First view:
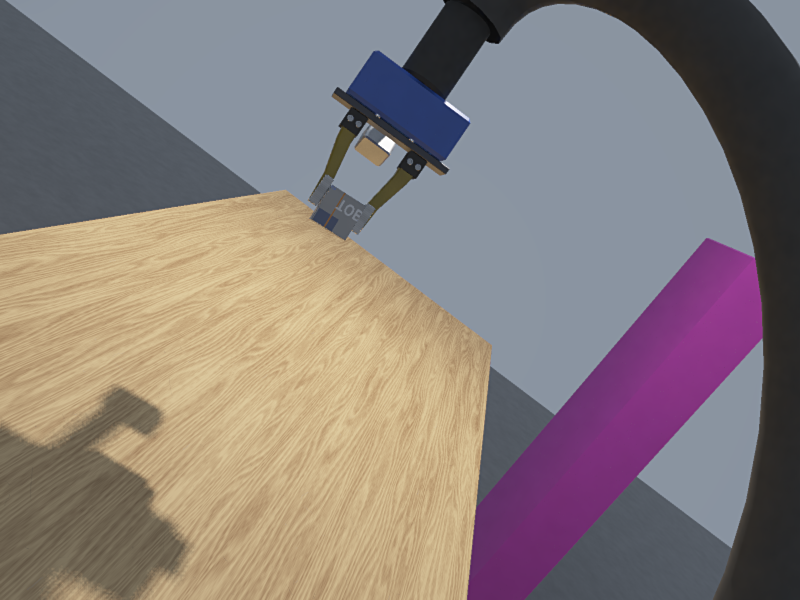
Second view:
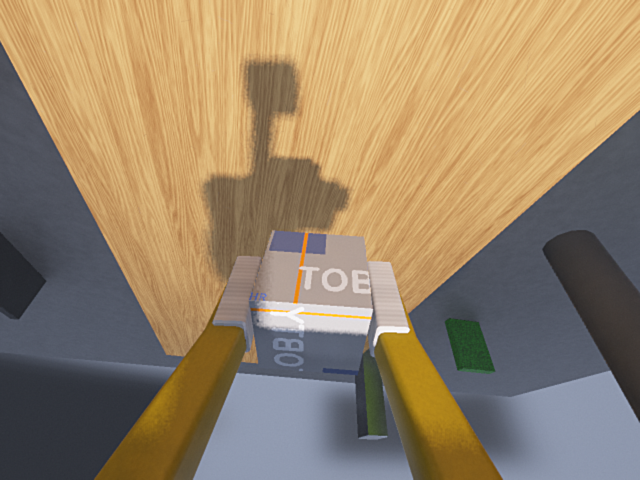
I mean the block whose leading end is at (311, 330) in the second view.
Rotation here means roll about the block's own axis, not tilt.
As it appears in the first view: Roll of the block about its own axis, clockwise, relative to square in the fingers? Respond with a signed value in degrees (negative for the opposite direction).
-3

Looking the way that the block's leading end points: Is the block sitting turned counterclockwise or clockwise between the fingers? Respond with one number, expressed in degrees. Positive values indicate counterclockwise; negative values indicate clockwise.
-3

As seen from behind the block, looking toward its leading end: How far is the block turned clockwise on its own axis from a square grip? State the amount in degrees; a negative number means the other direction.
3

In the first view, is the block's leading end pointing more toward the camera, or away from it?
Toward

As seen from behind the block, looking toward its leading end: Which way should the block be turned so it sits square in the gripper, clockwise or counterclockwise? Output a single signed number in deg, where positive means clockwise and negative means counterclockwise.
-3
